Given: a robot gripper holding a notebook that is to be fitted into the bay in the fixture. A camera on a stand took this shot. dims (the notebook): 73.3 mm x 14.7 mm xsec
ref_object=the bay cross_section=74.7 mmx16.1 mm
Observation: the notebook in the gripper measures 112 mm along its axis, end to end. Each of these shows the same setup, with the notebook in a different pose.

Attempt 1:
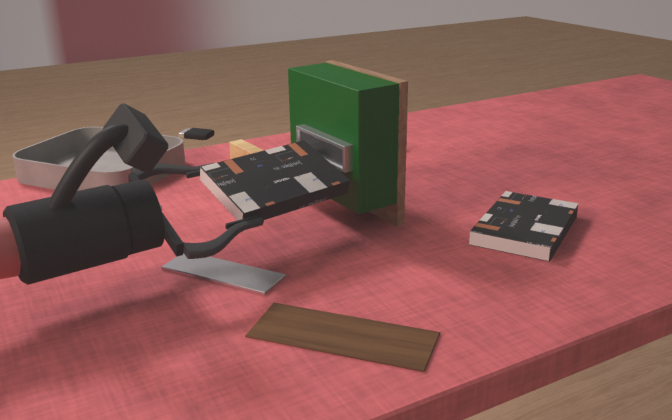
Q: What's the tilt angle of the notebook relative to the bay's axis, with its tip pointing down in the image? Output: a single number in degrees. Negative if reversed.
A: -2
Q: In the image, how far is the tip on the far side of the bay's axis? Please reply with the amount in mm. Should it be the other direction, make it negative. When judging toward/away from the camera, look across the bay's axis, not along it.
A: -8.8
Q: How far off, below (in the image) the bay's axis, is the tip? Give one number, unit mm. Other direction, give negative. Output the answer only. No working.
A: 17.5
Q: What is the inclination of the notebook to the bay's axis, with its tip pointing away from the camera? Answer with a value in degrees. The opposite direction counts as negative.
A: 3
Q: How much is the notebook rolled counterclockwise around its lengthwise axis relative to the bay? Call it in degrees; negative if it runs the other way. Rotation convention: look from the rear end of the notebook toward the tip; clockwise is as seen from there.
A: -17
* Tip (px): (325, 165)
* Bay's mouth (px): (319, 148)

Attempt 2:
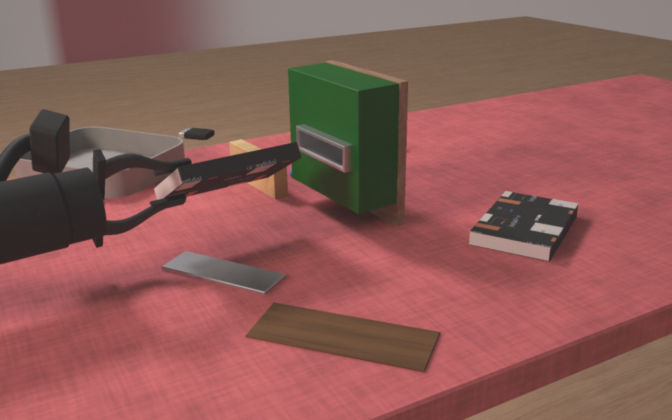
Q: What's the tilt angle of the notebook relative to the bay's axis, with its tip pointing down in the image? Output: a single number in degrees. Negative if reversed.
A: 0
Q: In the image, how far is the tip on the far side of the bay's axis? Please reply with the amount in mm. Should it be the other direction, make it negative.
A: 2.2
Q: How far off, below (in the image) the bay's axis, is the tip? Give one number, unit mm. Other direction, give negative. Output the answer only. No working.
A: 3.5
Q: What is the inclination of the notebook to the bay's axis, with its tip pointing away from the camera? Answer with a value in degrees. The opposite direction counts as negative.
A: 0
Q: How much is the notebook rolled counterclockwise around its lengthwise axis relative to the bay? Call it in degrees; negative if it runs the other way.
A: 31
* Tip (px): (282, 160)
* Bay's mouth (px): (319, 148)

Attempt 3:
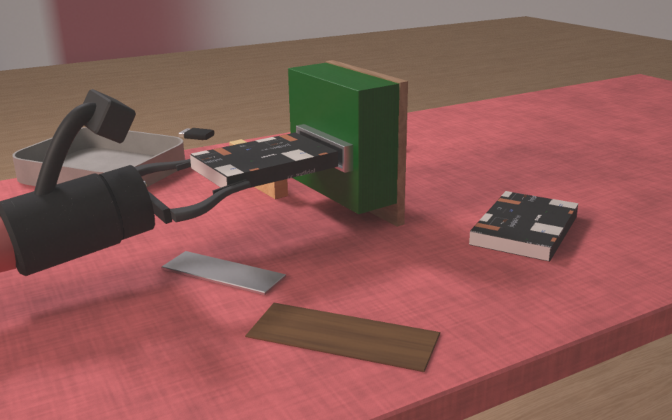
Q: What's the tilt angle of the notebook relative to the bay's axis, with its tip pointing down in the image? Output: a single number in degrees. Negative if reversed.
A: 0
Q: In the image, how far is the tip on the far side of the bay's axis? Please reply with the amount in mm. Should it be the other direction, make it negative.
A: -0.4
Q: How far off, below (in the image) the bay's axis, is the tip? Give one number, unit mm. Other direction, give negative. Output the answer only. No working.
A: -0.2
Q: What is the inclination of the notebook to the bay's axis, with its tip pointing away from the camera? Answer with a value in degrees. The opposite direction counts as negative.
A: 0
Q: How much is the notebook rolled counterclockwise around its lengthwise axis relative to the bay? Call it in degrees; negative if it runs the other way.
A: 0
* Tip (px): (316, 148)
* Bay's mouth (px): (319, 148)

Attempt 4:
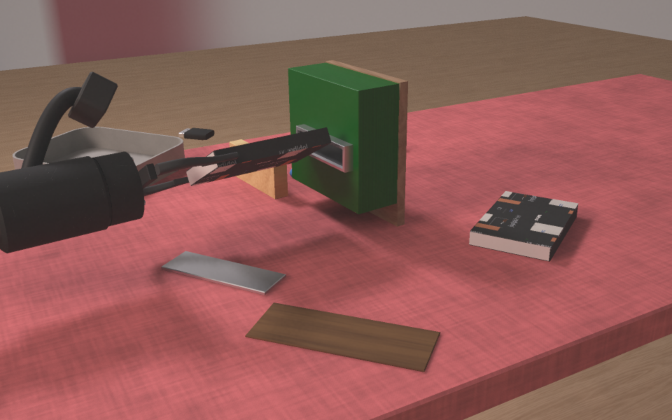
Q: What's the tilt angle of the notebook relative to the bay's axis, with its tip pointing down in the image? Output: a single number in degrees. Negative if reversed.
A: 0
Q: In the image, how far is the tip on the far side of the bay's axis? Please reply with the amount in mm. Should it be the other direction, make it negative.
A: -1.8
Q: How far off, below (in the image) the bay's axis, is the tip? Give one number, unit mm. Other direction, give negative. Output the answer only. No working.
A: -4.3
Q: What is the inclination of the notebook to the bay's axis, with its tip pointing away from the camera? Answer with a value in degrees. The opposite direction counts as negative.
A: 0
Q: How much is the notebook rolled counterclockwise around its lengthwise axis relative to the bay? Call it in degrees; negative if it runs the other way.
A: 30
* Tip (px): (311, 145)
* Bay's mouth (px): (319, 148)

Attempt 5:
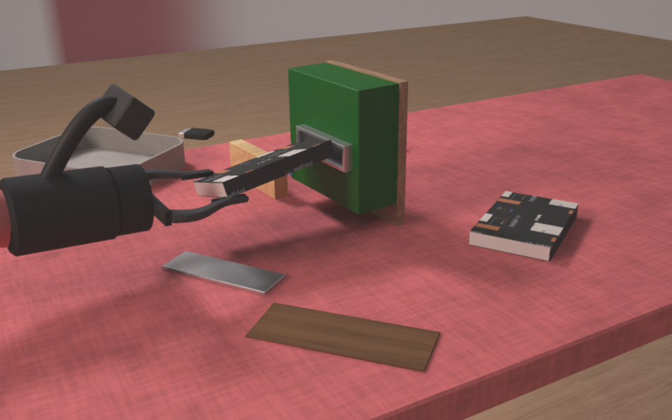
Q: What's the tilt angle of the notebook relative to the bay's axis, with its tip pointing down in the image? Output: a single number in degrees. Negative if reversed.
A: -8
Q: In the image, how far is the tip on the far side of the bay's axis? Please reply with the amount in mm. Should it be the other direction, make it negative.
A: 5.0
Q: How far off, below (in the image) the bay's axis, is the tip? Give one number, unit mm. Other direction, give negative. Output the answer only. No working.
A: -0.7
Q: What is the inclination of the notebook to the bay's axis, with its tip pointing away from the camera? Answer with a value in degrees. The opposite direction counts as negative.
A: -2
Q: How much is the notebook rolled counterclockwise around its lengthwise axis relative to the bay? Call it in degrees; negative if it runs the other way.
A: 17
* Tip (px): (314, 148)
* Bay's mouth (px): (319, 148)

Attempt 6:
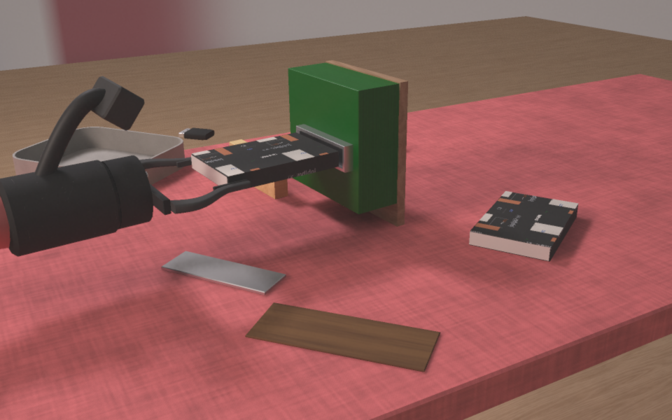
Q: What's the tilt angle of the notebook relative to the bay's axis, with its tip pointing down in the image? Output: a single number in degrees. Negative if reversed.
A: 0
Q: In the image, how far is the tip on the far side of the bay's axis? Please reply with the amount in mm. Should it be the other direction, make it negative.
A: 0.0
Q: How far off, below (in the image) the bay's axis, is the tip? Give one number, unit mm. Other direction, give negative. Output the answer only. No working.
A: 0.0
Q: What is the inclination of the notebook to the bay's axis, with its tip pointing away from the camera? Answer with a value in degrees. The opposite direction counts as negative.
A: 0
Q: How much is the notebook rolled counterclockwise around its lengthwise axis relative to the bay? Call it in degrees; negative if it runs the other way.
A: 0
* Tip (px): (317, 148)
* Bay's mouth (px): (319, 148)

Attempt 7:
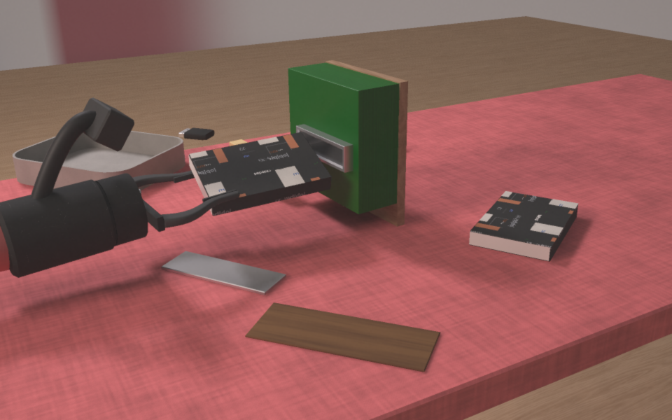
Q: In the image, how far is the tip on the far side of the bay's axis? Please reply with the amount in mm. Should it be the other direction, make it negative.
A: -0.3
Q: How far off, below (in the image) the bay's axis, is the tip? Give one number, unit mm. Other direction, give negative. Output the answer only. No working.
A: 9.7
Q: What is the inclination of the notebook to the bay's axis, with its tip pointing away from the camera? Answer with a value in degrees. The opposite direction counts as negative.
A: -11
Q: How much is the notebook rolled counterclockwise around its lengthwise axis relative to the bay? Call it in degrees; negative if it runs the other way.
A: -18
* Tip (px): (315, 159)
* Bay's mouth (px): (319, 148)

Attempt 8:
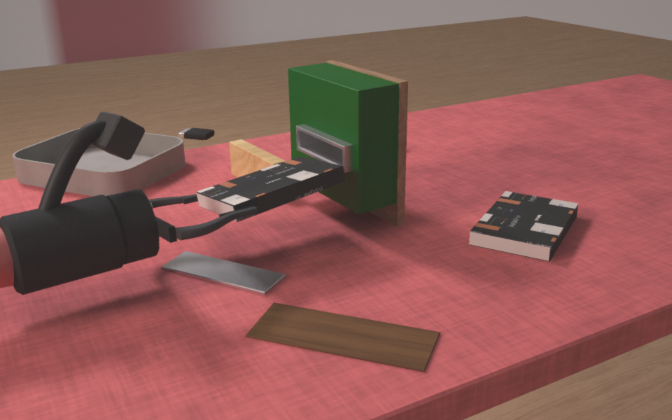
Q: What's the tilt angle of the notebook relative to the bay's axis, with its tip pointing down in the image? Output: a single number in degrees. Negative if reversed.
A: -6
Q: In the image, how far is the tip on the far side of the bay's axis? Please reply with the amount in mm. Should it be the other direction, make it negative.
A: -9.3
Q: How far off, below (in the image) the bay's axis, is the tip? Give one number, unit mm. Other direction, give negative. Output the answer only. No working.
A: 18.7
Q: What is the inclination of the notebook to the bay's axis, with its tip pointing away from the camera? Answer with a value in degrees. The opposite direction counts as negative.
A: 0
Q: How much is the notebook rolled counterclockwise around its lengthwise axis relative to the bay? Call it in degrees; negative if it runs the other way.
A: 8
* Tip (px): (322, 168)
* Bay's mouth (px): (319, 148)
